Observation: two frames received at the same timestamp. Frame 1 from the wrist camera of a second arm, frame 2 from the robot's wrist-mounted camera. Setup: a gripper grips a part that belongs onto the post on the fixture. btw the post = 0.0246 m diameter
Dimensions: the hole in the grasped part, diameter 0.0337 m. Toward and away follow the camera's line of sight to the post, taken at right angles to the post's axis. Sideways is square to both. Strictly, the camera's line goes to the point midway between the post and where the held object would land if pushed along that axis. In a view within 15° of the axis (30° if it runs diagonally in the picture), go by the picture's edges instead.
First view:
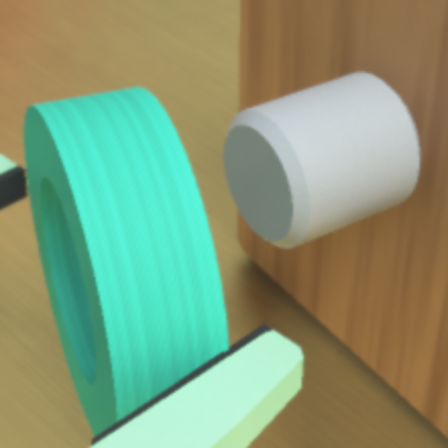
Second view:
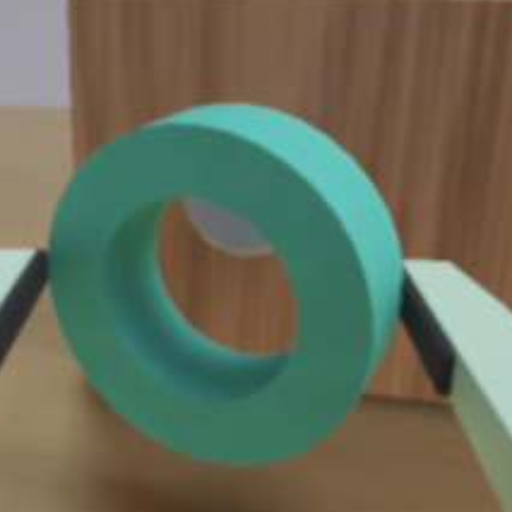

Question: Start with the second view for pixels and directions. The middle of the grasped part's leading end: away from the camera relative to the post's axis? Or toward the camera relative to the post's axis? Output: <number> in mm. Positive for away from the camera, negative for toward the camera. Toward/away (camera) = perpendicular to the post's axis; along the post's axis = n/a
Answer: 3.8

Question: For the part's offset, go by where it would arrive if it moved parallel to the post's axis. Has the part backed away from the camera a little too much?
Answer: Yes

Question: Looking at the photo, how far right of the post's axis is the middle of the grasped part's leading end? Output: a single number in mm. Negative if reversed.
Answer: 5.4

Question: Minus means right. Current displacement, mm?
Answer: -5.4 mm

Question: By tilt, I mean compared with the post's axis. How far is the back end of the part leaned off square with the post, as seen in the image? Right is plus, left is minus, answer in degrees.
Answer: -12°

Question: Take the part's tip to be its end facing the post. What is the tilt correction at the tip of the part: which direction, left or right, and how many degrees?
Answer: Left, 12°

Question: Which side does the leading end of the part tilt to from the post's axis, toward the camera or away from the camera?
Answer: toward

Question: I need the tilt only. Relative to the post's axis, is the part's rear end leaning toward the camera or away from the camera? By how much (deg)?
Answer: away, 6°
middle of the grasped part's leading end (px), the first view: (171, 258)
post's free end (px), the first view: (257, 183)
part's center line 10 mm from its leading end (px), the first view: (112, 271)
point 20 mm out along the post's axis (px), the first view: (155, 222)
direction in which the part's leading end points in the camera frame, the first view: [0.93, -0.22, 0.31]
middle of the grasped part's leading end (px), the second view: (240, 265)
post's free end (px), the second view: (242, 200)
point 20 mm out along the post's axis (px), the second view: (221, 233)
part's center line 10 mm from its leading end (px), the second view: (214, 285)
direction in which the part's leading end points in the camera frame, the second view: [0.46, -0.29, 0.84]
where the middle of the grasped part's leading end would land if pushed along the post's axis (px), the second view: (257, 230)
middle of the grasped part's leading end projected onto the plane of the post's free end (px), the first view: (267, 220)
